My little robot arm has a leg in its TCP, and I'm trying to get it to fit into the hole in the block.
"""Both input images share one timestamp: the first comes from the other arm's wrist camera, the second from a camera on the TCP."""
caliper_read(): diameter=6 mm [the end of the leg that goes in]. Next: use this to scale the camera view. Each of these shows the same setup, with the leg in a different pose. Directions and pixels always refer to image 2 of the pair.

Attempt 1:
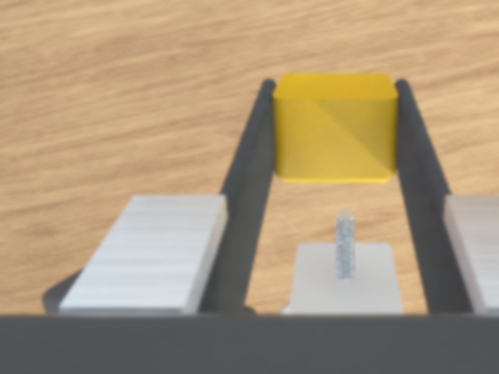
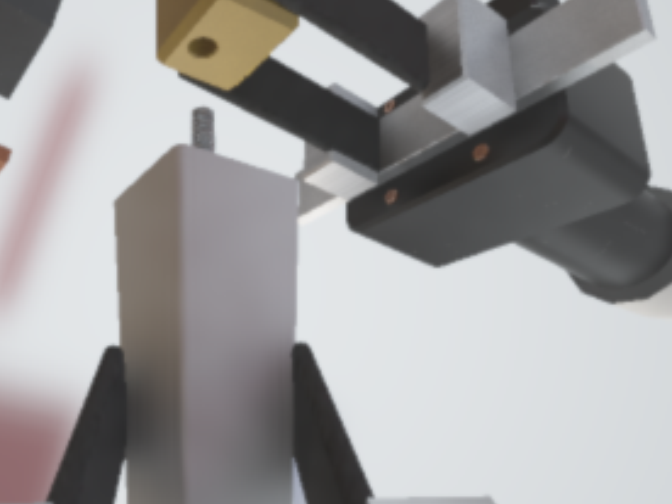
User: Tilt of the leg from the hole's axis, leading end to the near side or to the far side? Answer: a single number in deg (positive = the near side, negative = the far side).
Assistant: -0.1
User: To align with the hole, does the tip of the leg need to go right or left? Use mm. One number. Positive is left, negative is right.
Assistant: -0.3
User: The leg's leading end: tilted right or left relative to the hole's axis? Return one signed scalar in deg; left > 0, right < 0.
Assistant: -0.3
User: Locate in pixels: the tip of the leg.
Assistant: (202, 112)
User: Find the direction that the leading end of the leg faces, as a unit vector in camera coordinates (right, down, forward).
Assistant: [-0.01, -0.95, 0.31]

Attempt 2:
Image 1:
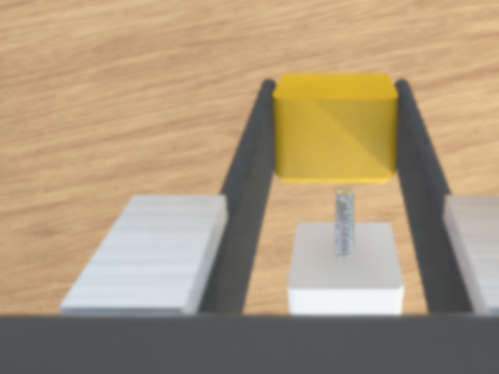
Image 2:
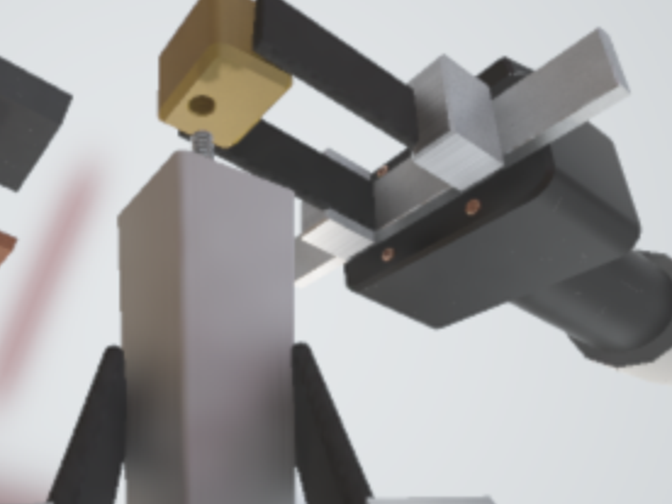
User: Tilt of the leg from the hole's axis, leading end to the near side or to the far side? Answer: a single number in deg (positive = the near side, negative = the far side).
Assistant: 0.0
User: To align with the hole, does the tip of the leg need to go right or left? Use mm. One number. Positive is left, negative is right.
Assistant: 0.0
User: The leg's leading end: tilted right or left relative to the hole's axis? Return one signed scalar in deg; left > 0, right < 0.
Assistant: 0.0
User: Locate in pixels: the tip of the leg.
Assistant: (202, 137)
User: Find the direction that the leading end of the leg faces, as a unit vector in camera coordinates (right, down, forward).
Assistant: [-0.01, -0.90, 0.44]

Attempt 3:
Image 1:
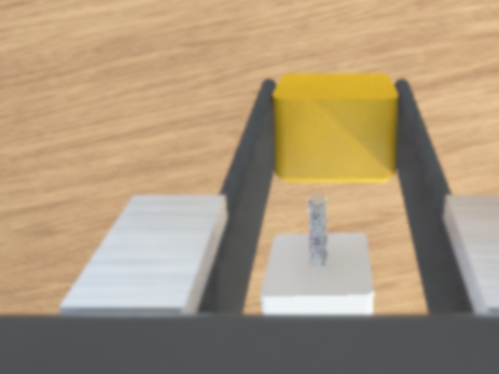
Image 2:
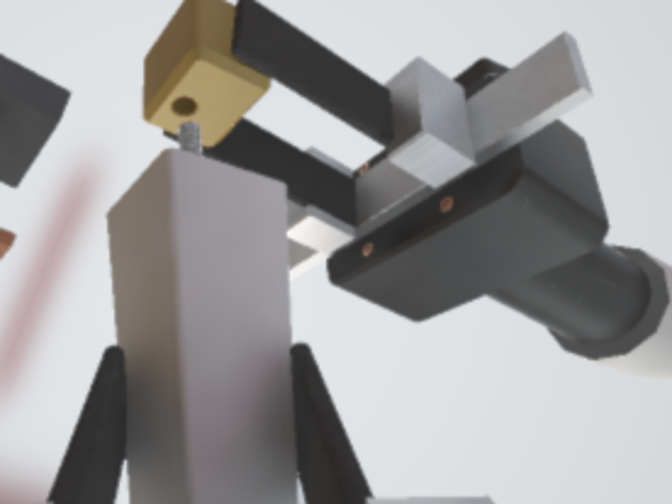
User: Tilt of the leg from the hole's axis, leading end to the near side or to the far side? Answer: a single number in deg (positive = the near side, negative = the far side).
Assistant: +2.9
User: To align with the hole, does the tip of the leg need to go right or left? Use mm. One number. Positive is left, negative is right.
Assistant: +1.3
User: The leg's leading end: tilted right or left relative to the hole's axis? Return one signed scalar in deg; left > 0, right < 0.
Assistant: +2.6
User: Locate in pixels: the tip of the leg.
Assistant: (189, 127)
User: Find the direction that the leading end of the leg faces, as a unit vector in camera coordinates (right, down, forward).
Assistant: [-0.06, -0.92, 0.39]

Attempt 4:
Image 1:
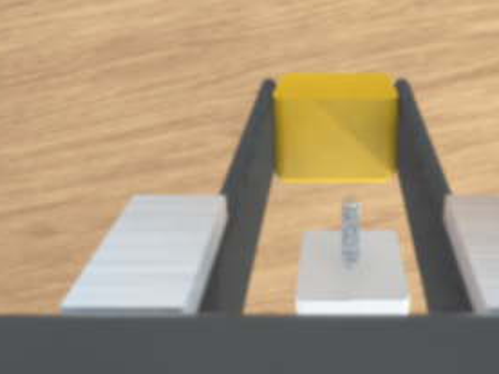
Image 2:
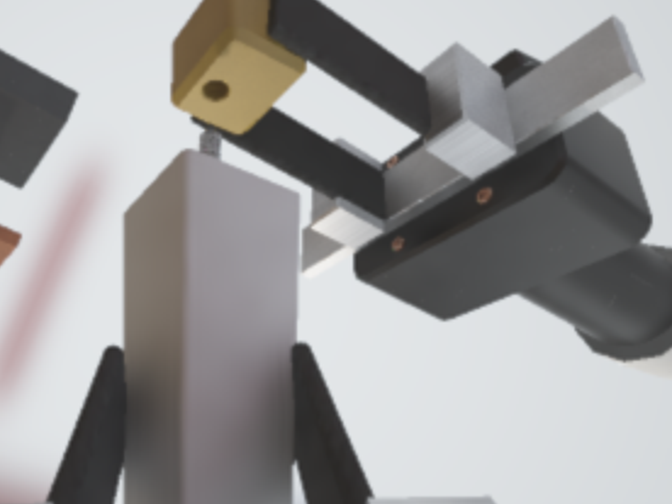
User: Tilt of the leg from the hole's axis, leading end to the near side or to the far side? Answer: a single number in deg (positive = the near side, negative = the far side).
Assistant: 0.0
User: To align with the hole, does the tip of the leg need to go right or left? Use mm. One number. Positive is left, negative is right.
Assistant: -1.6
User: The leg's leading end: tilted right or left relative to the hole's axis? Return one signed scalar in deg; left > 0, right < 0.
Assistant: -1.0
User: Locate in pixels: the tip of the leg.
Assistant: (210, 136)
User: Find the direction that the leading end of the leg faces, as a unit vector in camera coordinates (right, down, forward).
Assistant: [0.01, -0.90, 0.44]

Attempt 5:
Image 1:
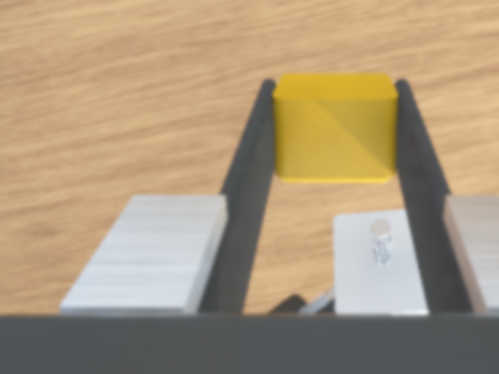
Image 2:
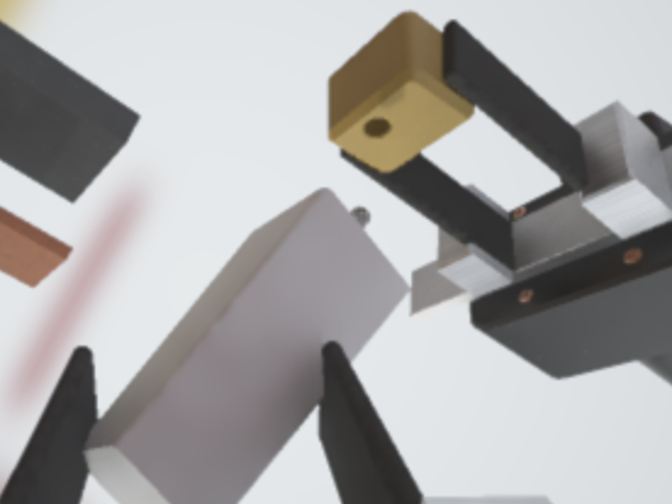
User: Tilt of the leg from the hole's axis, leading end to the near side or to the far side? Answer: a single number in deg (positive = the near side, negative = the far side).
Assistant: -19.5
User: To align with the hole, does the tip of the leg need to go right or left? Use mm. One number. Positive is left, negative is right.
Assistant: -4.8
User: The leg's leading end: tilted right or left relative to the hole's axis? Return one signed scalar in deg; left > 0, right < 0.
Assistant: -25.3
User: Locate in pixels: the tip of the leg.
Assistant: (361, 214)
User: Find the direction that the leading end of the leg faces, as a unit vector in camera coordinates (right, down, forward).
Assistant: [0.58, -0.60, 0.55]

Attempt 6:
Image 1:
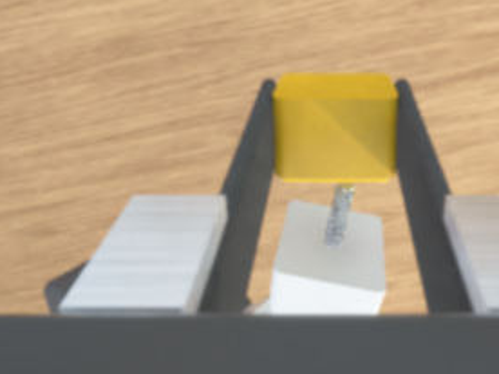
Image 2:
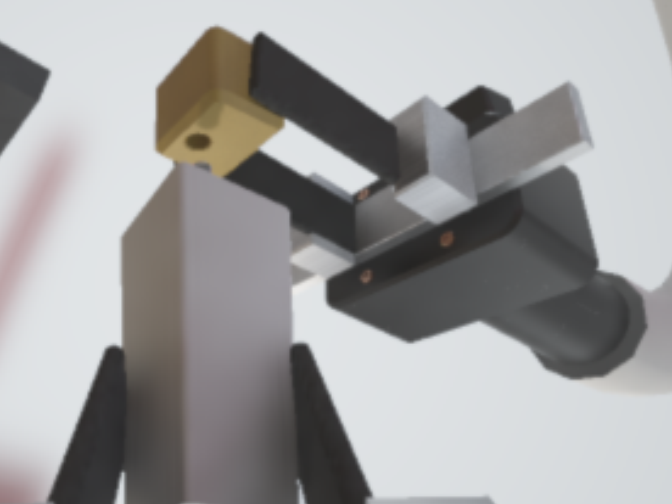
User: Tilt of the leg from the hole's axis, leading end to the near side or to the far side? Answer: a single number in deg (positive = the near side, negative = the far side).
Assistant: -12.6
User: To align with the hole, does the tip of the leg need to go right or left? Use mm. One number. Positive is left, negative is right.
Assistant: +0.9
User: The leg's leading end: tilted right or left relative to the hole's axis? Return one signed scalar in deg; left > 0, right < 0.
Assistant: +0.4
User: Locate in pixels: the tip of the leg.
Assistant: (201, 168)
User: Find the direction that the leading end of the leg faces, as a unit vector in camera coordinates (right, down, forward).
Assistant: [-0.02, -0.80, 0.60]
